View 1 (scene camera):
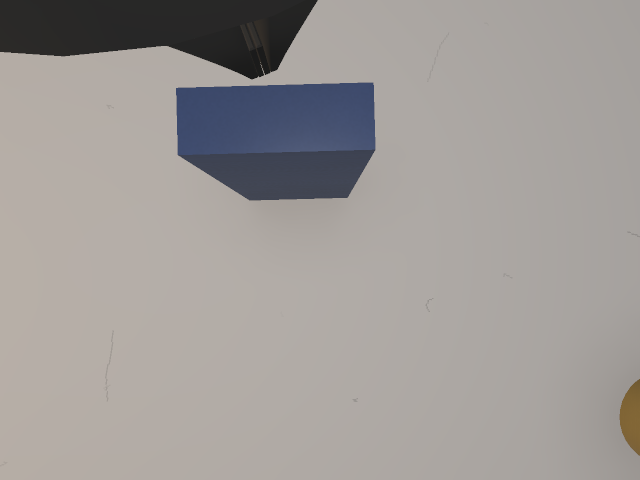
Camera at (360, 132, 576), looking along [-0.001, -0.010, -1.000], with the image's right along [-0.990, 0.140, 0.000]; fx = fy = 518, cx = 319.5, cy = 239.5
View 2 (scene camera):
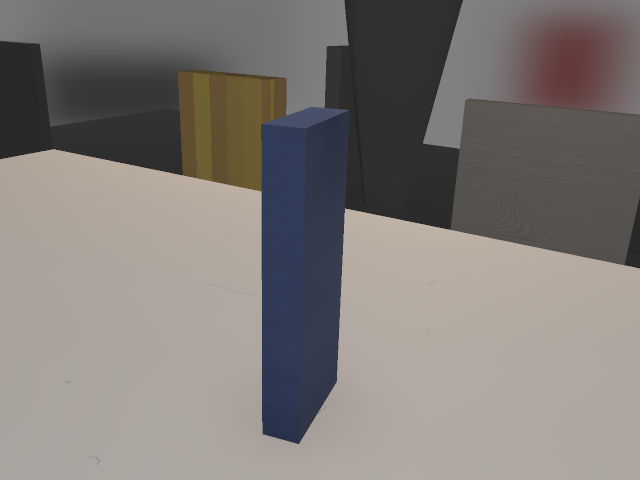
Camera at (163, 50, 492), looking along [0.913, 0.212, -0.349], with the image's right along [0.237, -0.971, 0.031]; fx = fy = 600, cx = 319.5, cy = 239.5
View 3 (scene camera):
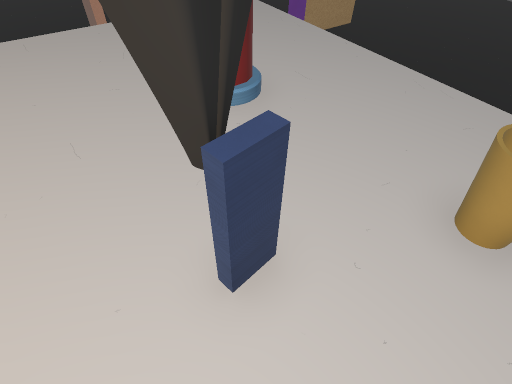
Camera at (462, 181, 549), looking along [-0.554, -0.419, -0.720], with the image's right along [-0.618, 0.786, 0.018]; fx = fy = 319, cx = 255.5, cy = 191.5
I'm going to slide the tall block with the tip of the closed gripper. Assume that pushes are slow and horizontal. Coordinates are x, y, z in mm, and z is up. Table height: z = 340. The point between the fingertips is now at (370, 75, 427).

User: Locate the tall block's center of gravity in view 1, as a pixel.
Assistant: (290, 161)
